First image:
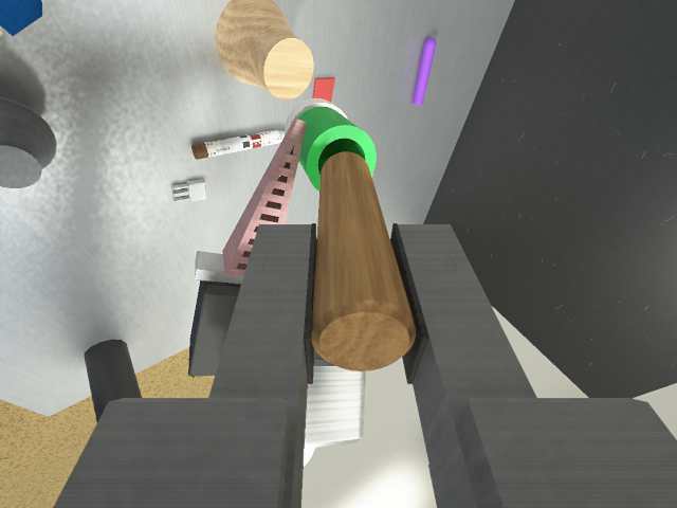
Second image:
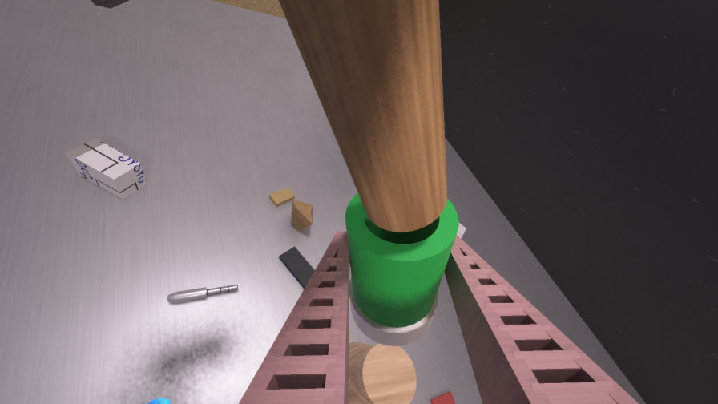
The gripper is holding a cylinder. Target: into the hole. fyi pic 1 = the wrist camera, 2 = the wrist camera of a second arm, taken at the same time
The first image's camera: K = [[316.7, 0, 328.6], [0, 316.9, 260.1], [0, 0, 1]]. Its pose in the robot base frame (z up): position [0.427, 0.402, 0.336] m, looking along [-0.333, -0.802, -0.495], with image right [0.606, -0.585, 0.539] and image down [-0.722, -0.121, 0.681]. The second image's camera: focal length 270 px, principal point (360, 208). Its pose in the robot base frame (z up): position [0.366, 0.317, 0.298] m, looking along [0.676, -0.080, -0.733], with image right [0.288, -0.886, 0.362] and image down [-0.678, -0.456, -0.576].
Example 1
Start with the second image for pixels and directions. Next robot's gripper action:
Swing the cylinder's back end 12° right and 8° farther from the camera, pivoting on its tip. Move the cylinder 0.7 mm left and 2.3 mm farther from the camera. Then slide it straight in.
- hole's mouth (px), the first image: (342, 163)
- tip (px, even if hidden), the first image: (345, 175)
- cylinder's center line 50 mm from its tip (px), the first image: (353, 247)
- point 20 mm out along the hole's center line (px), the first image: (358, 182)
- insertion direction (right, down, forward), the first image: [-0.25, -0.57, 0.78]
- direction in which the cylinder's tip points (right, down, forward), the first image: [0.00, -0.59, 0.81]
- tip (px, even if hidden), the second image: (405, 201)
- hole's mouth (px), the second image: (400, 214)
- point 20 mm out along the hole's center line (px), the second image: (407, 147)
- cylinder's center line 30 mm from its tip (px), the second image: (377, 78)
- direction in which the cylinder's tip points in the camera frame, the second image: [0.27, 0.62, 0.74]
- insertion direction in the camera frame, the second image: [0.03, 0.71, 0.70]
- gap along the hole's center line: 6.7 mm
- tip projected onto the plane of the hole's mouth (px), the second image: (403, 220)
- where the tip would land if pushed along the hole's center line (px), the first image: (340, 169)
